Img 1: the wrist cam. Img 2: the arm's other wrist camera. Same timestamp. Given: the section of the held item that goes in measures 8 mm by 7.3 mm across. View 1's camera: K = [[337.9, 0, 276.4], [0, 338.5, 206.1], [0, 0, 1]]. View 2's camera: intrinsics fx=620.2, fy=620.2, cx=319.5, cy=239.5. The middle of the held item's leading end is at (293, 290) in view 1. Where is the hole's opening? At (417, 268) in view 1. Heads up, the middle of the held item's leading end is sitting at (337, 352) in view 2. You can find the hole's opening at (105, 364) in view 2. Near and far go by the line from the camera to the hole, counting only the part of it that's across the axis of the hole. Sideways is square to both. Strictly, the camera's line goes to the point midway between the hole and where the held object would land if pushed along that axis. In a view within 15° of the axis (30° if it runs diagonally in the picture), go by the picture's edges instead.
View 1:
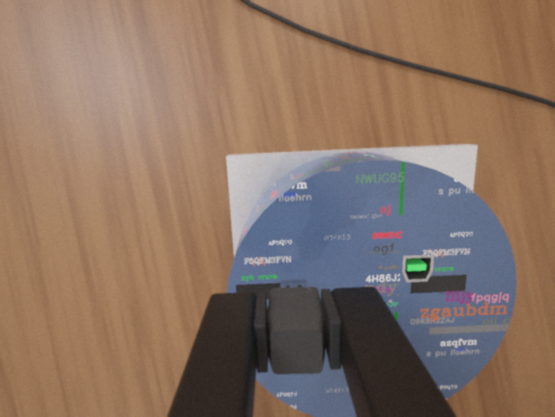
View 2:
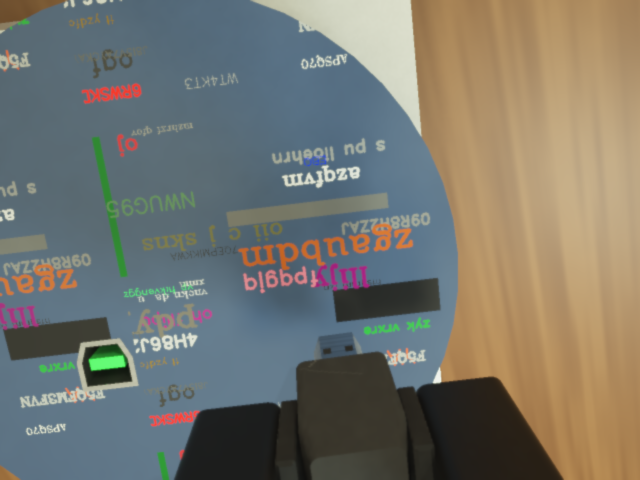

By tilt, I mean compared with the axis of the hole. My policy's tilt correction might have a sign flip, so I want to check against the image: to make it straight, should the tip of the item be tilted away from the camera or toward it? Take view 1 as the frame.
The tip should be tilted toward the camera.

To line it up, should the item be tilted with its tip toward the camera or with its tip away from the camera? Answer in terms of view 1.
Tilt it 5.1° with its tip toward the camera.

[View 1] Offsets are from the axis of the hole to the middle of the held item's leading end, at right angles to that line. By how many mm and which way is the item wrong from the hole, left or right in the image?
39.0 mm left

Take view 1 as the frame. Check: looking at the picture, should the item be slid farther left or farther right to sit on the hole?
Farther right

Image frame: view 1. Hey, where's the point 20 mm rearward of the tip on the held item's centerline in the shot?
(295, 321)

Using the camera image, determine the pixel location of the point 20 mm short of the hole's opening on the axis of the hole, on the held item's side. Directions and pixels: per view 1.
(446, 297)

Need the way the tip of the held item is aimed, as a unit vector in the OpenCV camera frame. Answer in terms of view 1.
[0.03, -0.16, 0.99]

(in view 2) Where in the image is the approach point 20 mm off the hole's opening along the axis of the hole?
(63, 421)

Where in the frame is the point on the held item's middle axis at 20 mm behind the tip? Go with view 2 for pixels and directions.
(349, 422)

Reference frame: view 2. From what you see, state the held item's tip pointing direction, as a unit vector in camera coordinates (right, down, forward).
[-0.06, -0.31, 0.95]

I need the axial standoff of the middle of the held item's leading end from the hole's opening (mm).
9.2

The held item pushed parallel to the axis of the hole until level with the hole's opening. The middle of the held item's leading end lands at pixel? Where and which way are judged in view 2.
(335, 332)

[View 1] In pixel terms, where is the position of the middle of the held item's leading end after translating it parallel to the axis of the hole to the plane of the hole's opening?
(292, 277)
